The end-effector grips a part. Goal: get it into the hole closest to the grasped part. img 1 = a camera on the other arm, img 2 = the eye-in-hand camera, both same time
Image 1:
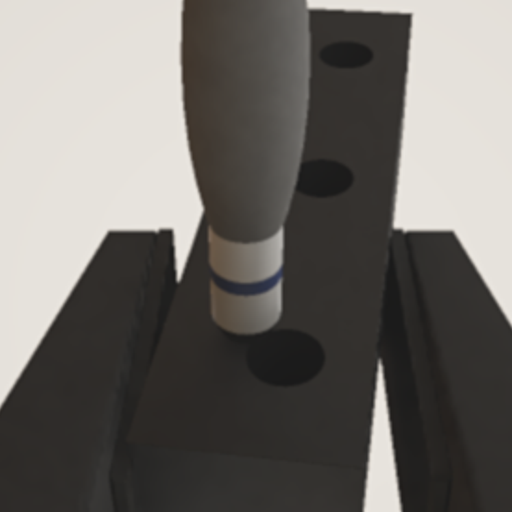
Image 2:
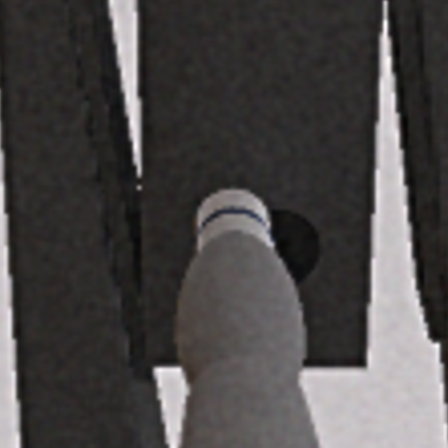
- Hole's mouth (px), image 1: (285, 357)
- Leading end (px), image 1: (246, 327)
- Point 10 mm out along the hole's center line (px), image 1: (282, 250)
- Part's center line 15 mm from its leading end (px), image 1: (245, 152)
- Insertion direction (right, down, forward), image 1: [0.02, 0.72, 0.69]
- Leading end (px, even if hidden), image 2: (231, 217)
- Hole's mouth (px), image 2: (279, 248)
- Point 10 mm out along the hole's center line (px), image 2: (280, 309)
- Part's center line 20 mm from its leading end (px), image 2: (239, 329)
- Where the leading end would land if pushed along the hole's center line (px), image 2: (231, 216)
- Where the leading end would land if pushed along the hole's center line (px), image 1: (246, 330)
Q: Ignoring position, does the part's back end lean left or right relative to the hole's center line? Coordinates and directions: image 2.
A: Right
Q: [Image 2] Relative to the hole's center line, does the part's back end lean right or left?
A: Right
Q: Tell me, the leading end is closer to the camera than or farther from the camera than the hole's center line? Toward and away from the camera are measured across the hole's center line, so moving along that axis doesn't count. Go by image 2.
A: Closer
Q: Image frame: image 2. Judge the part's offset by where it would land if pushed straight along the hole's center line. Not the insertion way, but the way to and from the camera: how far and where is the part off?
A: 2.3 mm too close to the camera
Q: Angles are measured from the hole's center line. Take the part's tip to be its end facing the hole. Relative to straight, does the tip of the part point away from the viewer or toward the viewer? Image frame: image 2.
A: away
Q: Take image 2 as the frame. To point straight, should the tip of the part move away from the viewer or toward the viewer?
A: toward
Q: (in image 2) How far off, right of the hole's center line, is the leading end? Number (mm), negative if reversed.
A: -3.3
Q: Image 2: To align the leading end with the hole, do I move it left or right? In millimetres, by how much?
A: 3.3 mm right
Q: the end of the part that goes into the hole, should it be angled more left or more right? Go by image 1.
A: right
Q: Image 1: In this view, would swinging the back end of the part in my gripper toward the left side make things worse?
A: No
